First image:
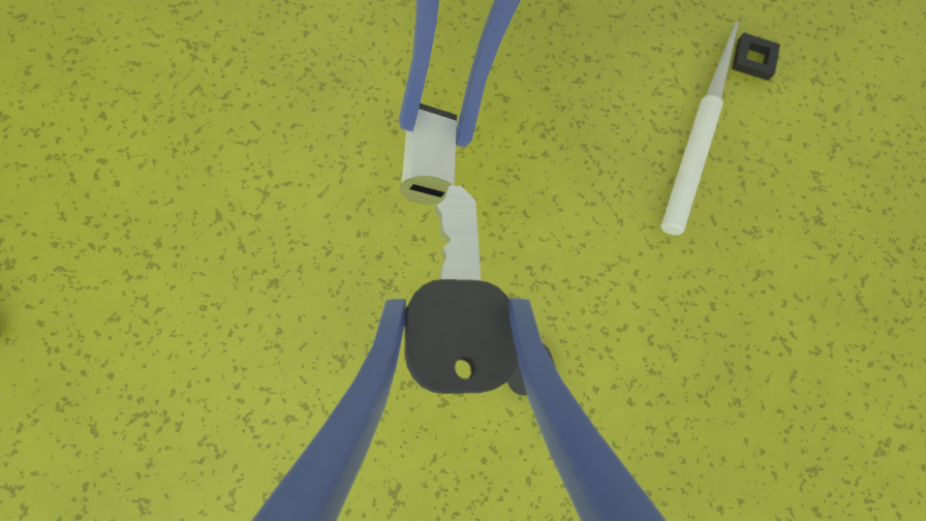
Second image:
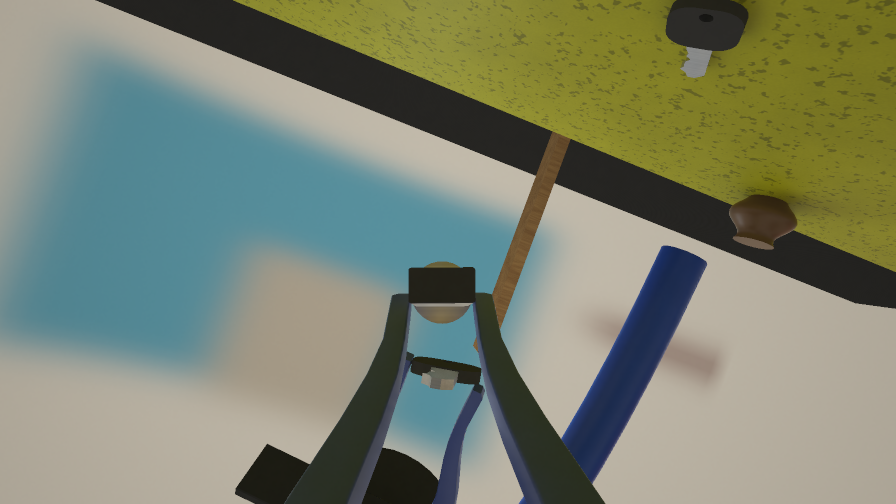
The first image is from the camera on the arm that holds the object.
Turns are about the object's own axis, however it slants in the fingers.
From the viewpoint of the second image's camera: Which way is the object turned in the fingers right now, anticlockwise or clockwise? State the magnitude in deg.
14 degrees anticlockwise
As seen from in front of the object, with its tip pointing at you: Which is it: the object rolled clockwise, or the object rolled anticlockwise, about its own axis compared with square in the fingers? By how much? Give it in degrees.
14 degrees anticlockwise
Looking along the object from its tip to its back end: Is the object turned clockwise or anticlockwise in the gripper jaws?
anticlockwise
